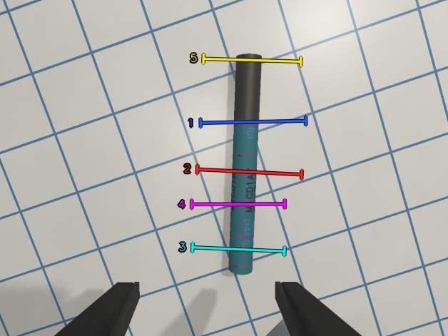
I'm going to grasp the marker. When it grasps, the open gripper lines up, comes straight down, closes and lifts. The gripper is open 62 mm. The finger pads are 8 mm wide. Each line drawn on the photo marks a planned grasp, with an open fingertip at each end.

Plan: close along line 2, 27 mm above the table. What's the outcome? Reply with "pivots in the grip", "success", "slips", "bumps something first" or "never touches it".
never touches it
